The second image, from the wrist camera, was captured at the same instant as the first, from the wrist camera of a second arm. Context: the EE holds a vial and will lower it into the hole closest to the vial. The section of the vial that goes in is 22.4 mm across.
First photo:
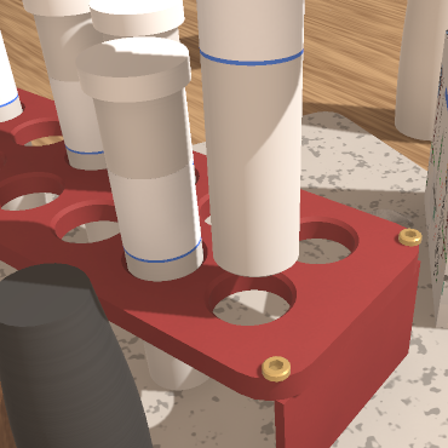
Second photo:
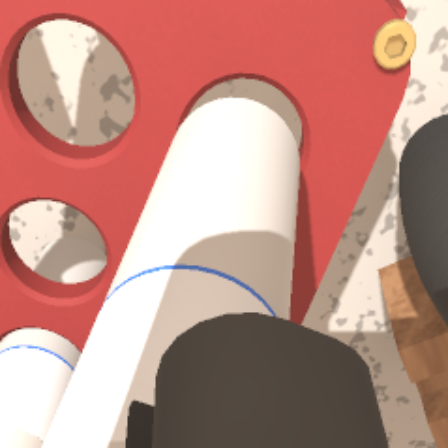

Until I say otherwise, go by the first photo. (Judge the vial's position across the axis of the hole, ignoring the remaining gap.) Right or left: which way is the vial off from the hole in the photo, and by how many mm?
Right, 2 mm

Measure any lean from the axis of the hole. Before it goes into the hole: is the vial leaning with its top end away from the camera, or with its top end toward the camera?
away

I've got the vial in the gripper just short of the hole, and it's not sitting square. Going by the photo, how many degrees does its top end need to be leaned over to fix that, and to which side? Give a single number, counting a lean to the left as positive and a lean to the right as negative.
2°

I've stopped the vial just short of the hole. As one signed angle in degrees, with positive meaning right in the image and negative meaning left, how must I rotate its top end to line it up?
-2°
